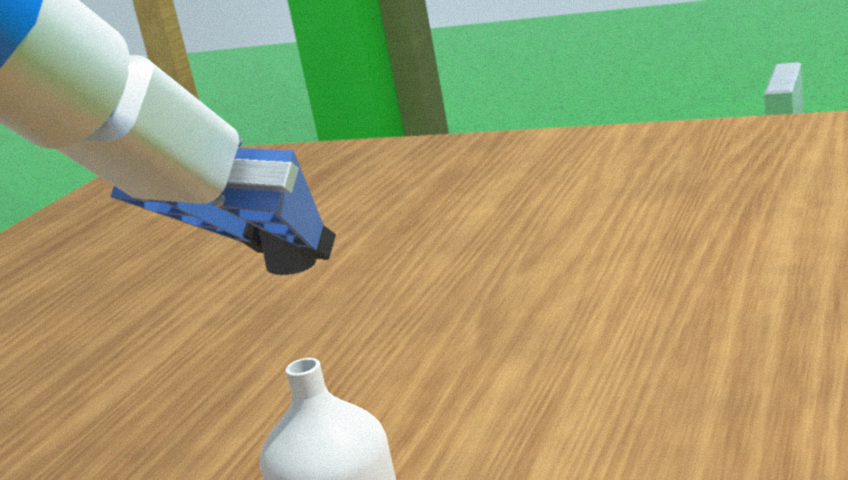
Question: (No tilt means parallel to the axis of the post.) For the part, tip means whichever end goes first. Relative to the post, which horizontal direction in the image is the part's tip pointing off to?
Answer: Left

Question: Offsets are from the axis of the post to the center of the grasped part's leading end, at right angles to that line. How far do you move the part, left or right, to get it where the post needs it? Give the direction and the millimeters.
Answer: 5.7 mm left

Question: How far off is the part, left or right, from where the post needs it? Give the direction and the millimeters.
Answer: 5.7 mm right

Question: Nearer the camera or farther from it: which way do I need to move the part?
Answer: Nearer the camera.

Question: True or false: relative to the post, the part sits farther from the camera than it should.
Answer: True

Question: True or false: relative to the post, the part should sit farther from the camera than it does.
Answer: False
